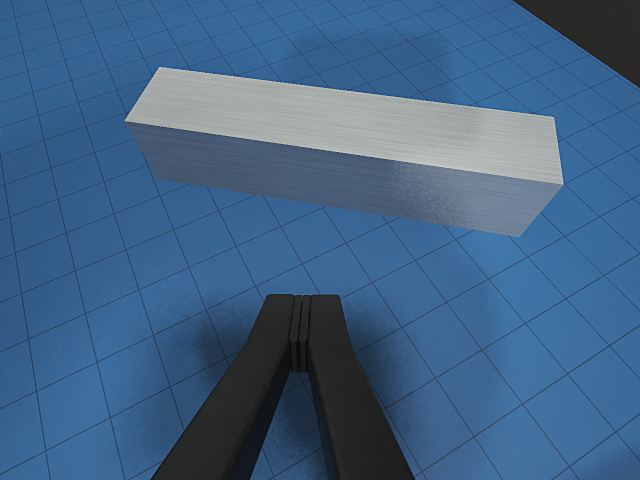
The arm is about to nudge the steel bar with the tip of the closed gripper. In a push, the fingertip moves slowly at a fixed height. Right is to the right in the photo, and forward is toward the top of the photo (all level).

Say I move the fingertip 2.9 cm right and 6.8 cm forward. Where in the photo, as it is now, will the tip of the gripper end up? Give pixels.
(380, 144)

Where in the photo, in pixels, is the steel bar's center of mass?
(336, 150)

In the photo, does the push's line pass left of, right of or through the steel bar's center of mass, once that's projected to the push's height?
Right of it

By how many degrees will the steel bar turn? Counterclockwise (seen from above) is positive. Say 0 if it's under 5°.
21
